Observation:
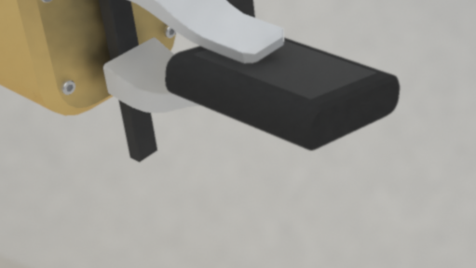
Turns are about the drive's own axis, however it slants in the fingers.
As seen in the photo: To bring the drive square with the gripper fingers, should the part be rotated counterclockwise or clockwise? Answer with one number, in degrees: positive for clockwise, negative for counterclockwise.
-13
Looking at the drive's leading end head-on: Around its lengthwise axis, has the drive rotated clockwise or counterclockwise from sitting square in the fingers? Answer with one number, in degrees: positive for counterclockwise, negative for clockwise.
-13
